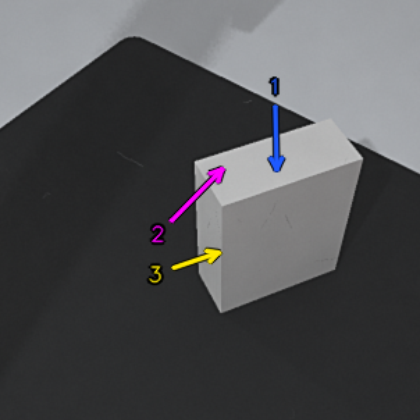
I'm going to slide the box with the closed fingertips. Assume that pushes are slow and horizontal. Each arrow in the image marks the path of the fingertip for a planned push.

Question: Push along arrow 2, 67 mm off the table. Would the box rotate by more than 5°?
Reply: Yes.
